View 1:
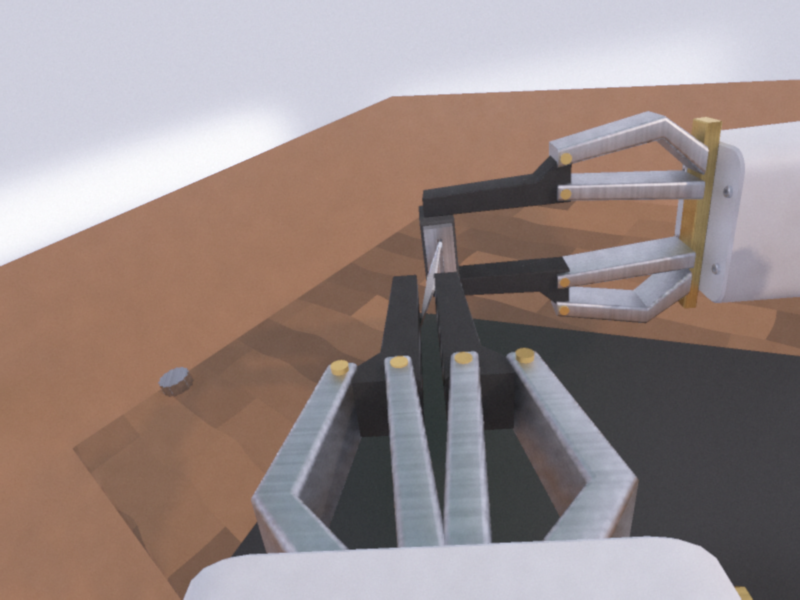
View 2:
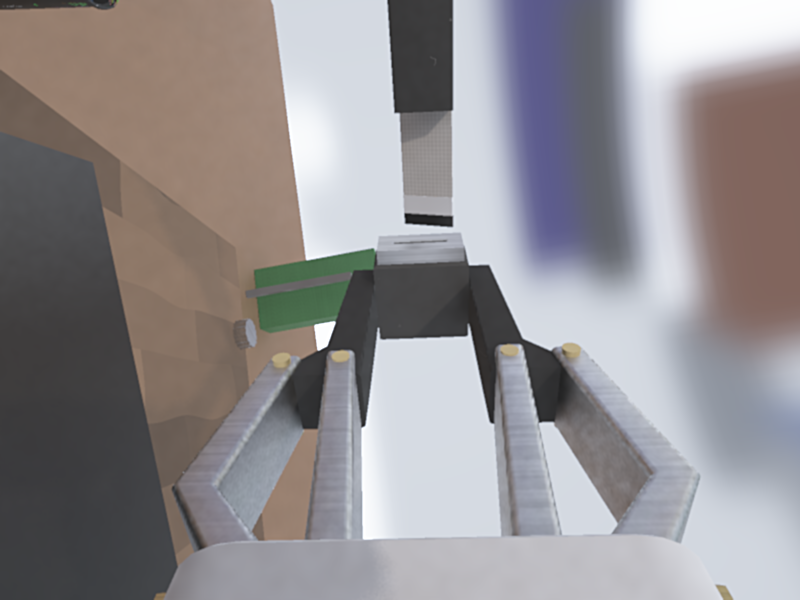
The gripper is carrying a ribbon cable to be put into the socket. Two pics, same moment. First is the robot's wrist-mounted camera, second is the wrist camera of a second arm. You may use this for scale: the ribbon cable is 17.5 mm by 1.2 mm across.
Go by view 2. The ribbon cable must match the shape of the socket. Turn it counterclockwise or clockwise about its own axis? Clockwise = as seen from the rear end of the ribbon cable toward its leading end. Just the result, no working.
Counterclockwise
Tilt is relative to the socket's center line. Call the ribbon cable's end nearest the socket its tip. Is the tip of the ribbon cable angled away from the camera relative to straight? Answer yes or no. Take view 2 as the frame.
no
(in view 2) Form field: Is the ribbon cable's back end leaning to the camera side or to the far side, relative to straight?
The back end leans 6° to the far side.
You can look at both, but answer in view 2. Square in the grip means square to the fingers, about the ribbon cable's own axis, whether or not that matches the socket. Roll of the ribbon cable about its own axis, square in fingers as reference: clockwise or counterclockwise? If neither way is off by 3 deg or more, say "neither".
Clockwise
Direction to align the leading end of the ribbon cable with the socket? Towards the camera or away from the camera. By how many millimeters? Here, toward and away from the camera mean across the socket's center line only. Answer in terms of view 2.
Towards, 2.6 mm
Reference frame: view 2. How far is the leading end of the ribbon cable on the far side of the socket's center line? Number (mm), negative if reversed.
2.6
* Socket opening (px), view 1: (441, 259)
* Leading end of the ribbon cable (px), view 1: (435, 256)
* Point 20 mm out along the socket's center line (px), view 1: (443, 276)
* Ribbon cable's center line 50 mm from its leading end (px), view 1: (426, 309)
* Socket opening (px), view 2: (419, 241)
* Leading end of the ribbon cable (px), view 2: (428, 225)
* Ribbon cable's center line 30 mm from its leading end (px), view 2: (425, 132)
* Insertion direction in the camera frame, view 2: [0.06, 0.86, 0.50]
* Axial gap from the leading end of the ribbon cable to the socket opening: 4.6 mm
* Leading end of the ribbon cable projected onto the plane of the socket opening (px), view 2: (429, 238)
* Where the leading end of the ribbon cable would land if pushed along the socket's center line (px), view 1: (434, 253)
